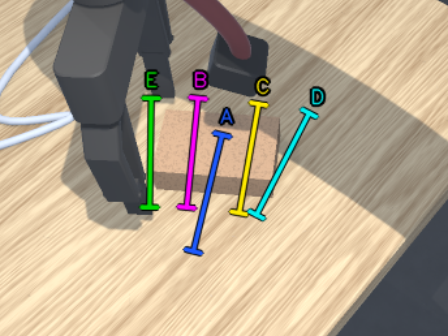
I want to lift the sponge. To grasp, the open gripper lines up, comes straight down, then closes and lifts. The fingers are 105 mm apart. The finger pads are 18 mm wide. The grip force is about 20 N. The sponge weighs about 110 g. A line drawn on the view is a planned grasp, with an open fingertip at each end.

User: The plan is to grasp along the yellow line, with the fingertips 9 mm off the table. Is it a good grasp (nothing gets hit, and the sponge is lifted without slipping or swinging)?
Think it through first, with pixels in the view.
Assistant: Open fingertips: [239, 213] and [258, 104]
Way in: clear.
The fingers overlap it by 16 mm from their tips.
Width at the pads: 59 mm
Once gripped, the pads press on it head-on.
Weight: about 110 g
Center of mass: [218, 152], 24 mm horizontally from the middle of where it's gripped
The pads can hold that.
Answer: Yes.
